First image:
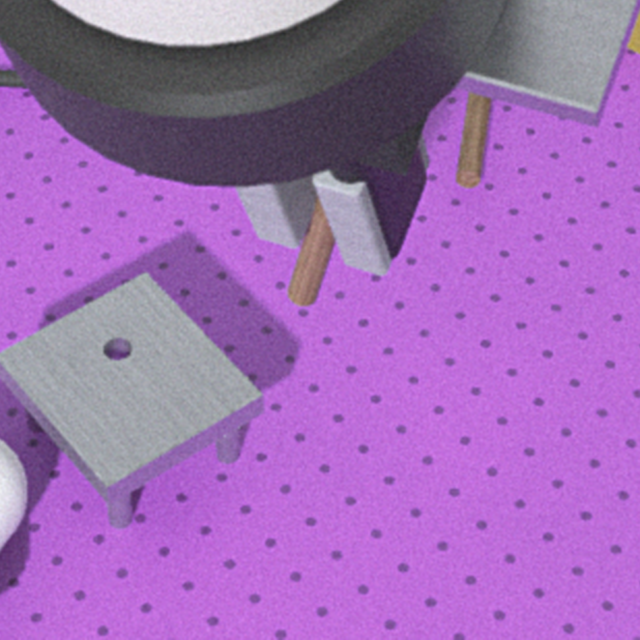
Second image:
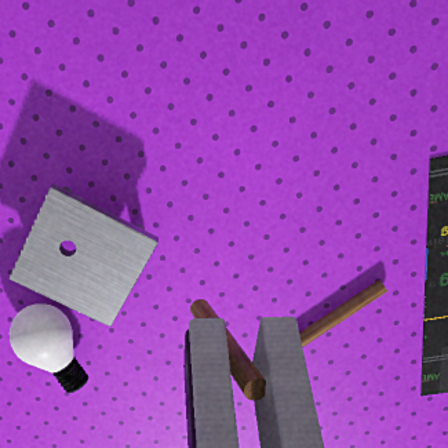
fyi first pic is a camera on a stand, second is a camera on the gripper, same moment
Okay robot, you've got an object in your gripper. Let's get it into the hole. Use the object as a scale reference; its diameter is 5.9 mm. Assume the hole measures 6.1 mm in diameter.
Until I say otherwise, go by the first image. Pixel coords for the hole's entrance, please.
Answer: (117, 349)

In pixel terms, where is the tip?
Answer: (302, 294)

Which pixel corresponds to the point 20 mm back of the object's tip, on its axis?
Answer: (323, 228)

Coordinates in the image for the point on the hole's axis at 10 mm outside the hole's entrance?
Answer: (114, 316)

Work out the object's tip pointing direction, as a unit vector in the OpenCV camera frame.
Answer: [-0.18, 0.67, 0.72]

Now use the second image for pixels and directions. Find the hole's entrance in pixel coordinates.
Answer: (67, 248)

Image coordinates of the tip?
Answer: (199, 308)

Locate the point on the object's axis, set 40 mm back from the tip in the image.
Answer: (248, 378)

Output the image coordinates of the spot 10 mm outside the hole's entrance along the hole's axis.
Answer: (64, 258)

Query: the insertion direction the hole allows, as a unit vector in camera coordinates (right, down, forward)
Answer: [0.04, -0.46, 0.89]

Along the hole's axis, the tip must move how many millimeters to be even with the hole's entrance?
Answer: 41.4 mm

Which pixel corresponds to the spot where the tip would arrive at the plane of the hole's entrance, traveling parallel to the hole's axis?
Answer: (190, 258)

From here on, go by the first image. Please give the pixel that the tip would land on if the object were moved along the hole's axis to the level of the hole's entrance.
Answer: (302, 433)

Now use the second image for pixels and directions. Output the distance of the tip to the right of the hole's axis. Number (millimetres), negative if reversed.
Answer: 44.0

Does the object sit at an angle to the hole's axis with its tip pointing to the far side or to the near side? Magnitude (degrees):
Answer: Far side, 1 deg

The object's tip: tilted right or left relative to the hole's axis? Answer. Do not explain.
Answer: Left
